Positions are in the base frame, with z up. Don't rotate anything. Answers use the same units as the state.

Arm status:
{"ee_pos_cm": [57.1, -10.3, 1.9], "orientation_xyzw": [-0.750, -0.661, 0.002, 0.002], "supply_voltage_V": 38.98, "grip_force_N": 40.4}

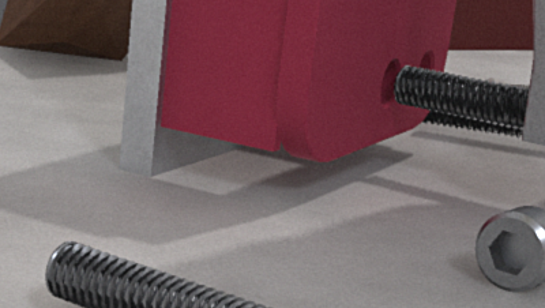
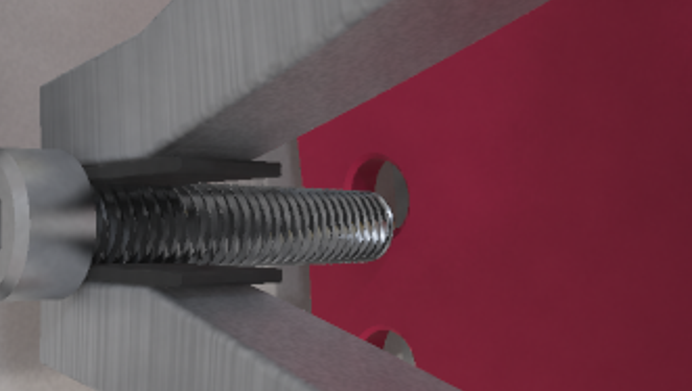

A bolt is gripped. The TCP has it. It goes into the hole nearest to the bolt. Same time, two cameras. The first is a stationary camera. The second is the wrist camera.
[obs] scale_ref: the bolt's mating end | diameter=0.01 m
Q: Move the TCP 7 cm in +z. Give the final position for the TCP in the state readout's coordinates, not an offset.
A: [57.1, -10.3, 8.9]
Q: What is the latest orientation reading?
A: [-0.750, -0.661, 0.002, 0.002]
